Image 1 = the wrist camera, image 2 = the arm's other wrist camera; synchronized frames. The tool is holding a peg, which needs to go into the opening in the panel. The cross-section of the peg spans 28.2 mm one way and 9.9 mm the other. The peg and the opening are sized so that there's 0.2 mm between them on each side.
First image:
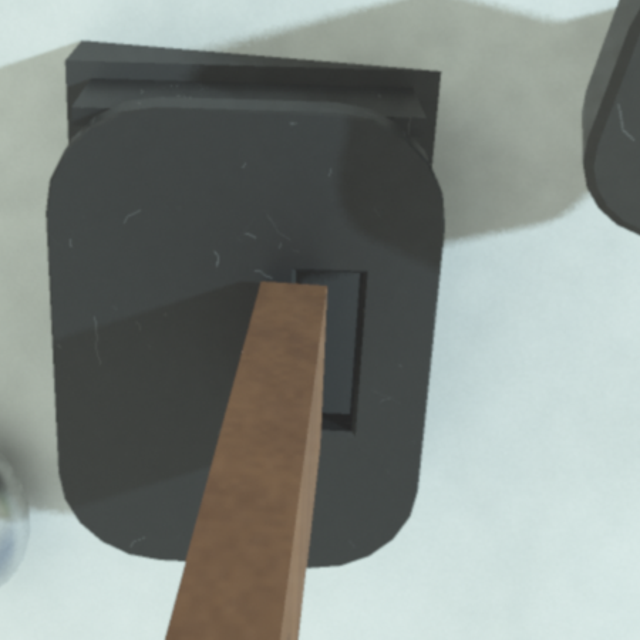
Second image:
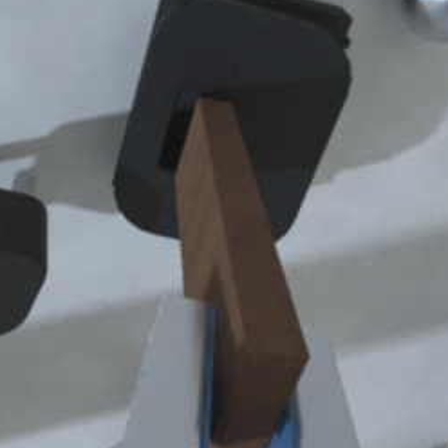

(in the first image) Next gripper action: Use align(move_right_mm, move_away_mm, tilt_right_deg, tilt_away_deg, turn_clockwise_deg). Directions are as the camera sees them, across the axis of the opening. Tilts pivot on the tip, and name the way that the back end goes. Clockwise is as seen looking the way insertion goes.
align(5.2, 0.1, 5, 1, 1)
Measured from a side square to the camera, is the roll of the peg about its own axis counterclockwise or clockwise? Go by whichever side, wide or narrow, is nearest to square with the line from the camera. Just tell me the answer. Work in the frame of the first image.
Counterclockwise
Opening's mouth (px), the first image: x=324, y=355
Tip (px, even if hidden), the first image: x=292, y=362
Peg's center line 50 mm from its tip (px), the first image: x=253, y=579
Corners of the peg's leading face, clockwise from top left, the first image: x=269, y=285, x=319, y=289, x=313, y=434, x=266, y=430
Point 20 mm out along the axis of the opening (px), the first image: x=329, y=425
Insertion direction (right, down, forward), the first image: [0.06, -0.37, 0.93]
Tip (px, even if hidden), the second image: x=202, y=139
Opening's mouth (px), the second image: x=185, y=133
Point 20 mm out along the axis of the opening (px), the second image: x=183, y=168
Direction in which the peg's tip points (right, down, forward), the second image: [-0.15, -0.41, 0.90]
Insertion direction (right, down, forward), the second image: [-0.06, -0.39, 0.92]
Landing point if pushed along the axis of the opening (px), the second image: x=202, y=136
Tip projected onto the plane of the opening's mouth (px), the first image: x=292, y=355
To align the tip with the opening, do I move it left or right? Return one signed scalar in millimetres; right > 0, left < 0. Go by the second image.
-5
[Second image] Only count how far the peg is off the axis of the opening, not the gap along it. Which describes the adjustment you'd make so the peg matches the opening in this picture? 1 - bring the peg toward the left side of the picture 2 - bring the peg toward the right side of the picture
1
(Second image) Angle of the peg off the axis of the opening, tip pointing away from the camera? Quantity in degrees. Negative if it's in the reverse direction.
-1
